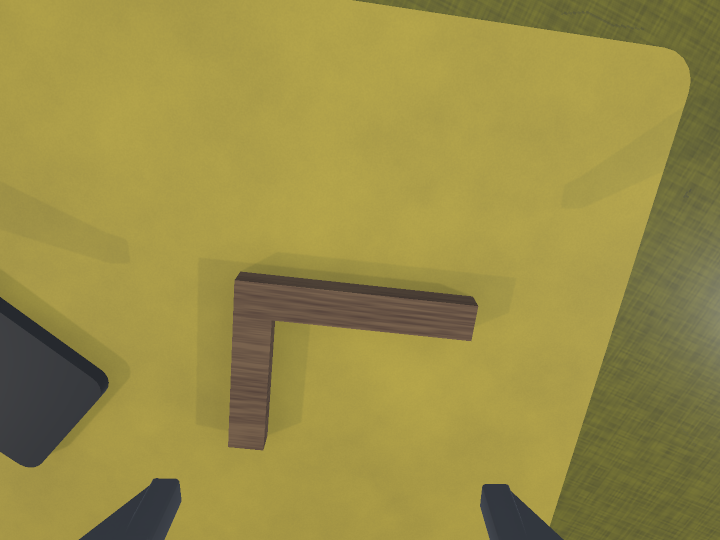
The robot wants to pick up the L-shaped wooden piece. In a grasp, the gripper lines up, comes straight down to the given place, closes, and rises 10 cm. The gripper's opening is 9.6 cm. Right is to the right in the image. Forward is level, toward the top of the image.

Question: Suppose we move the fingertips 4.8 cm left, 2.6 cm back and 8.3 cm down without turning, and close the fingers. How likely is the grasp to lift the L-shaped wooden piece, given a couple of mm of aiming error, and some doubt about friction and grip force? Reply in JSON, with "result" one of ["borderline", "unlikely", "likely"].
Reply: {"result": "borderline"}
